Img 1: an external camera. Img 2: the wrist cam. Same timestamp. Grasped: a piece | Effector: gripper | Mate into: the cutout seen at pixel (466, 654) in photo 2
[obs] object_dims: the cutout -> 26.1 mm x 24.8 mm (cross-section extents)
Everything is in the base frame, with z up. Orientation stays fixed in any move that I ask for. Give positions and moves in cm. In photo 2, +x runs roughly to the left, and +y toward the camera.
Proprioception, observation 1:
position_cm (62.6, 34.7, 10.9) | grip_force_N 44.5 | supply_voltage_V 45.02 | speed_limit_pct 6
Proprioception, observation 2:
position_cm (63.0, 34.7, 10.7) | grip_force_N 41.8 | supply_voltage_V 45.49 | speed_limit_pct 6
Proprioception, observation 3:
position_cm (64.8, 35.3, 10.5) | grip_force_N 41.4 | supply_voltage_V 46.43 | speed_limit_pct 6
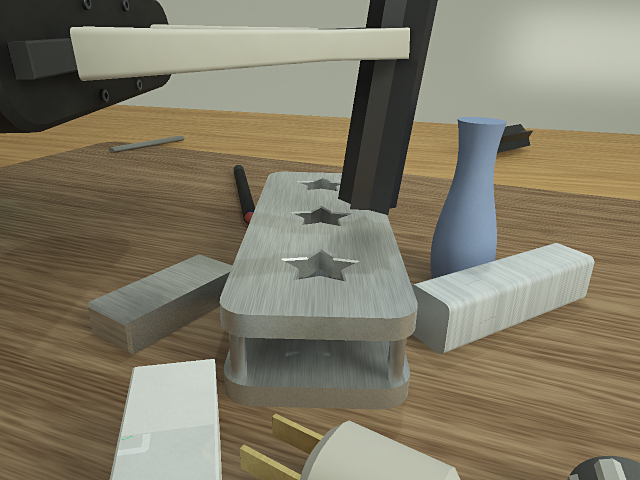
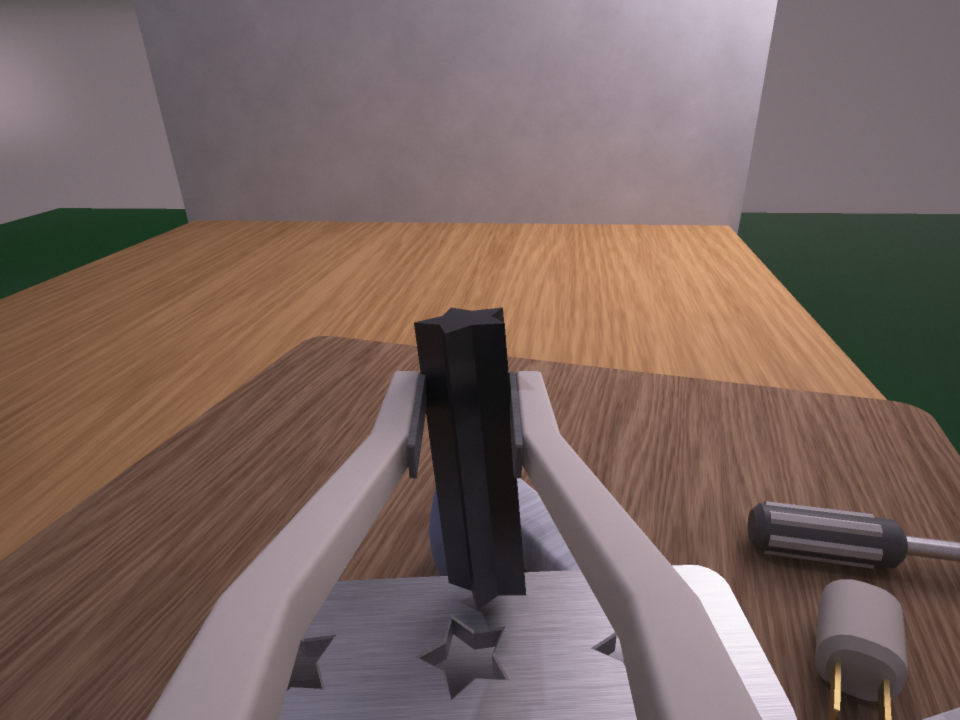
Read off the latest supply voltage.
46.43 V

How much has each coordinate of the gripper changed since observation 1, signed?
(2.2, 0.6, -0.4)

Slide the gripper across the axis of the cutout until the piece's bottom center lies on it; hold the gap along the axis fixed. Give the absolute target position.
(65.7, 37.2, 10.5)

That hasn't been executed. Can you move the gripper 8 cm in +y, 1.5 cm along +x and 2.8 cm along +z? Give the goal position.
(66.3, 43.3, 13.3)
